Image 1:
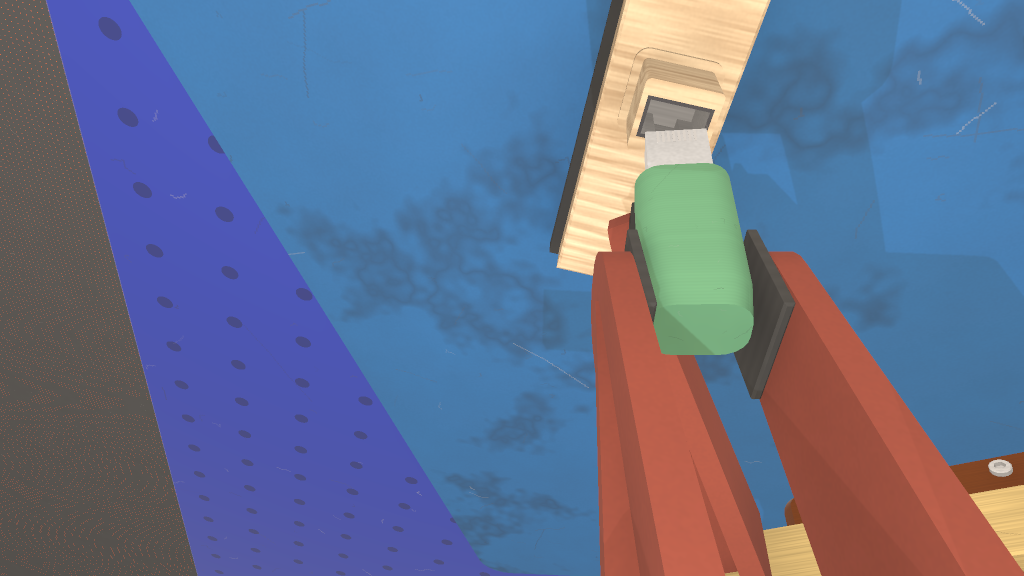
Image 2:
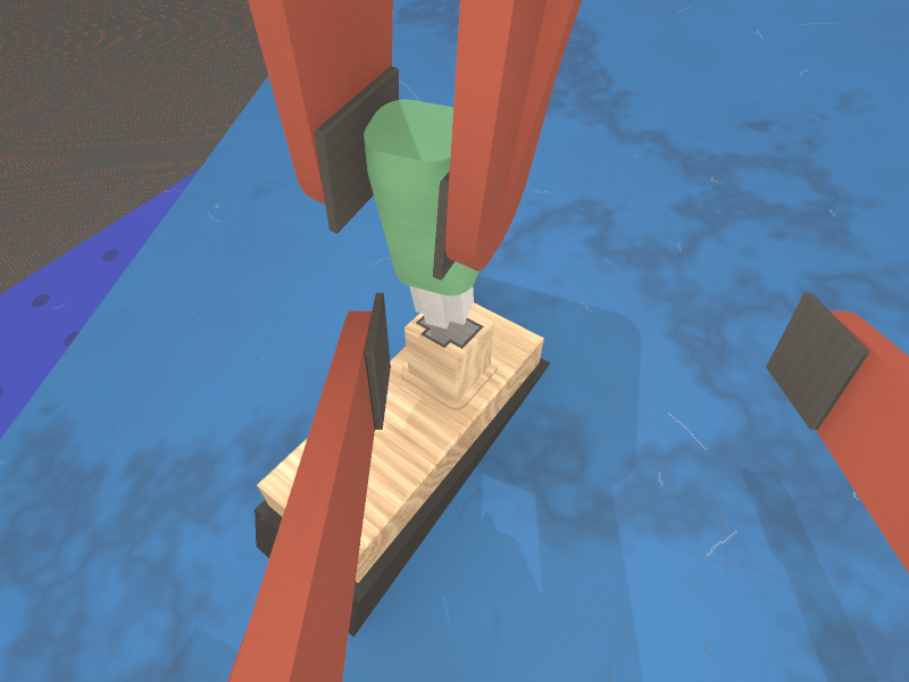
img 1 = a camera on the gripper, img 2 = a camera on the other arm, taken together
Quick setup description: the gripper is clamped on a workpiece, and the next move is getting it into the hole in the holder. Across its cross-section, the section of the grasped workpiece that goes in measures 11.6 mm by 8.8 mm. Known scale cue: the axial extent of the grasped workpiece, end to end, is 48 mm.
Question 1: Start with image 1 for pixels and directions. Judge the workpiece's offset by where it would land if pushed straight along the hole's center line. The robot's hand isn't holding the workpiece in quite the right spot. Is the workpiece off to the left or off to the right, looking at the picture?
It's off to the left.

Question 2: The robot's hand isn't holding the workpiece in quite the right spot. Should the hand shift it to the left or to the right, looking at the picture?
It should shift it to the right.

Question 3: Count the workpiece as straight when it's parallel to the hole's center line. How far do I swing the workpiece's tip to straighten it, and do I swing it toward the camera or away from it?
13°, away from the camera

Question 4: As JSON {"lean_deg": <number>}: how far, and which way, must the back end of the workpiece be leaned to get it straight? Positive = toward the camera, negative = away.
{"lean_deg": 13}

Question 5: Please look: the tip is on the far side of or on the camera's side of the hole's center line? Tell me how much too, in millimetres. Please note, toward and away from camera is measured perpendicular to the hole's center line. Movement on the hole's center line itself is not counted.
1.5 mm to the far side

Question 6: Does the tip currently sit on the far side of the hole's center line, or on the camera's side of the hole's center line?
Far side

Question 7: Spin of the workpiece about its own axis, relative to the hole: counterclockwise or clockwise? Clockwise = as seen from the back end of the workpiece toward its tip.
Counterclockwise

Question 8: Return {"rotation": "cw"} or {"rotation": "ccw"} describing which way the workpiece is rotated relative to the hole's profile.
{"rotation": "ccw"}

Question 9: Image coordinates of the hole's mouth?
(674, 123)

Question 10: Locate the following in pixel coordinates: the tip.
(674, 143)

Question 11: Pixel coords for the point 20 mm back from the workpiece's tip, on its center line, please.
(682, 208)

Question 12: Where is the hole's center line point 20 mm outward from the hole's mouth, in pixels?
(682, 160)

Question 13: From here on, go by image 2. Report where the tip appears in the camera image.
(444, 306)

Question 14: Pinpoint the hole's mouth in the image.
(449, 324)

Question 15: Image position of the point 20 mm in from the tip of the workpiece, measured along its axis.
(436, 250)

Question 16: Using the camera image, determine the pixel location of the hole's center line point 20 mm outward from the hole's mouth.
(449, 258)

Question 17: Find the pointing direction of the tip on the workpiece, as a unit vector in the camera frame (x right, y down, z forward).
[0.08, 0.49, 0.87]

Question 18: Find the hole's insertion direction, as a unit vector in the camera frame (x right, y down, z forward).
[0.00, 0.67, 0.74]

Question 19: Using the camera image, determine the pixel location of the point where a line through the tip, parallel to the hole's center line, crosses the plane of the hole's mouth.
(445, 329)

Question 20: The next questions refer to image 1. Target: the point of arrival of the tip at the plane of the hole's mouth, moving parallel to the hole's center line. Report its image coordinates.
(672, 131)

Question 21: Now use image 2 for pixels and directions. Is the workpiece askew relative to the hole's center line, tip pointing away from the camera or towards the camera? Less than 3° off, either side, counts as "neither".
Away

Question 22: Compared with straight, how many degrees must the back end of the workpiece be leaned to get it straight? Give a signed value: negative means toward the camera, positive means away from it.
+13°
